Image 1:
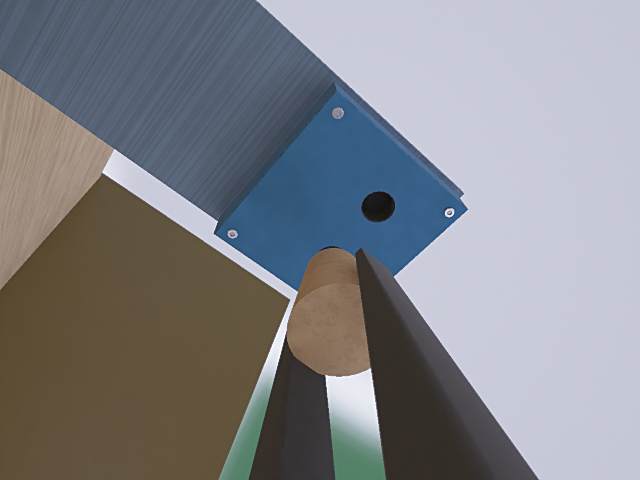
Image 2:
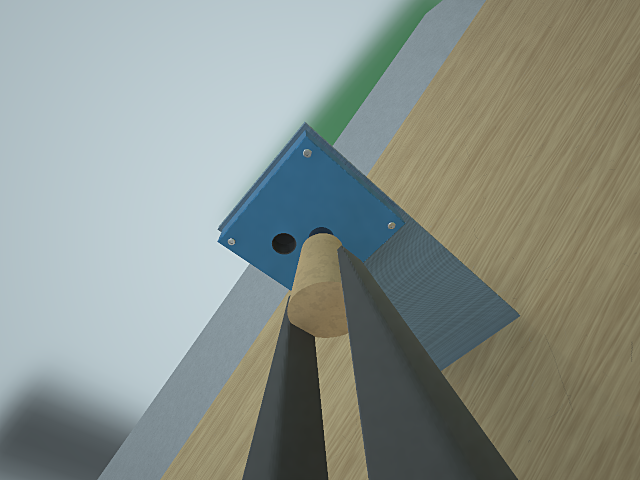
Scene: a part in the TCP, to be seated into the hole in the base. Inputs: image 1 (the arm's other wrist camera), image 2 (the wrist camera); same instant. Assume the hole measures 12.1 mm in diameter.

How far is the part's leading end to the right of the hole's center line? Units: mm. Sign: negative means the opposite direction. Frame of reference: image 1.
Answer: -20.9
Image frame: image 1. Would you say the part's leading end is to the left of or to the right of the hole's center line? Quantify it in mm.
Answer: left, 20.9 mm
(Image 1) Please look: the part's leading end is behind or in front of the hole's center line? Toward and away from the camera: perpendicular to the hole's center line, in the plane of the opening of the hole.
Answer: behind
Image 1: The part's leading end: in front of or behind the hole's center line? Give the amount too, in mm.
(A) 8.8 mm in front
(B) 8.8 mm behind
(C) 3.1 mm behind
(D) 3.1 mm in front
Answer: B
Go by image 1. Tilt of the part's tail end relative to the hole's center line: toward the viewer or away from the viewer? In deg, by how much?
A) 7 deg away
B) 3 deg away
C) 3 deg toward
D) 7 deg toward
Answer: D
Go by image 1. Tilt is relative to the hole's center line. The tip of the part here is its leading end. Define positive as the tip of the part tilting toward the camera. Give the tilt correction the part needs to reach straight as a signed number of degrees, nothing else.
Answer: 7
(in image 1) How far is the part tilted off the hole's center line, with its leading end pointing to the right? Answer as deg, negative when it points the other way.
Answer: -2
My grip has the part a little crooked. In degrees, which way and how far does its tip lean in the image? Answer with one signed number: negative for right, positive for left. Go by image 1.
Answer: 2°
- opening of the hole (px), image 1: (378, 207)
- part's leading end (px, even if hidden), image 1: (331, 260)
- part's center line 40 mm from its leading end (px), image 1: (339, 318)
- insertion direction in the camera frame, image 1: [-0.03, -0.48, 0.88]
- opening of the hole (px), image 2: (284, 243)
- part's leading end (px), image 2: (321, 237)
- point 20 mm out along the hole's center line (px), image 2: (282, 264)
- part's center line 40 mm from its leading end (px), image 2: (326, 297)
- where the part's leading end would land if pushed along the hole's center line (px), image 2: (319, 221)
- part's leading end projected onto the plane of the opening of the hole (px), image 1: (329, 237)
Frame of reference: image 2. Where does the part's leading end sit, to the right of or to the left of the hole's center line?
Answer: right
